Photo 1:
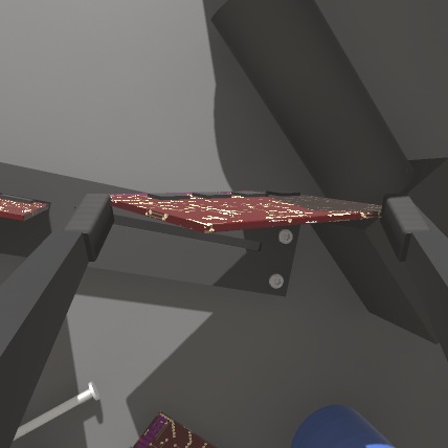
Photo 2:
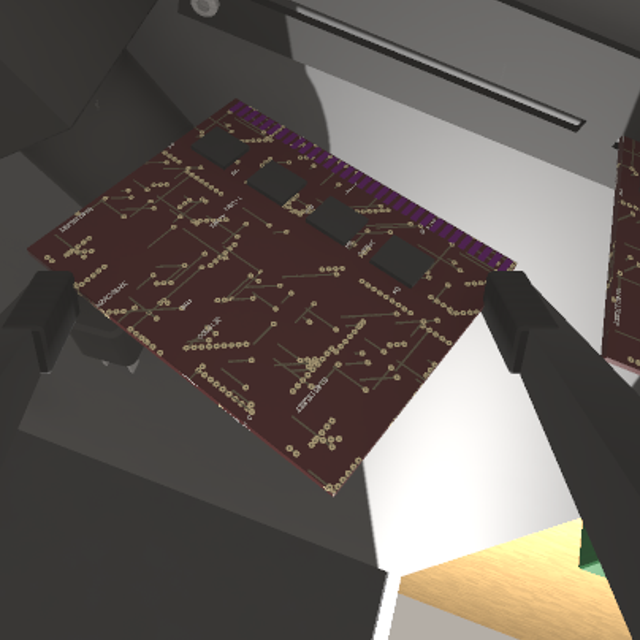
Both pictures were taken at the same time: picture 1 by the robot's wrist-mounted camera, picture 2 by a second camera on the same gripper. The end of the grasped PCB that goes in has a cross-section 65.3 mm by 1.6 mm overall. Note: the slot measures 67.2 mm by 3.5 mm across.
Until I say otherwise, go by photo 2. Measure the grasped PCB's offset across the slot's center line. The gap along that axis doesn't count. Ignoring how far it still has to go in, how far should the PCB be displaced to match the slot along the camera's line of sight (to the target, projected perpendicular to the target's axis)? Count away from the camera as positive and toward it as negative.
-13.5 mm

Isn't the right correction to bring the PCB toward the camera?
Yes

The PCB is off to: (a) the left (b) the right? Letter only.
a

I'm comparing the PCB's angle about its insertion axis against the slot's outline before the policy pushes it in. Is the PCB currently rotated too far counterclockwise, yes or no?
Yes.

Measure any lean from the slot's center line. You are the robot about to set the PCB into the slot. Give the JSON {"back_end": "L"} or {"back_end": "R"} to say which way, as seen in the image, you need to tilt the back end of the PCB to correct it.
{"back_end": "R"}

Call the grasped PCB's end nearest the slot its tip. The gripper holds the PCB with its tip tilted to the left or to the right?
The tip is tilted to the right.

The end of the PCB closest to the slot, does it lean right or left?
It leans right.

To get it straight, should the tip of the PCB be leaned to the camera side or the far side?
Lean it 2.5° to the camera side.
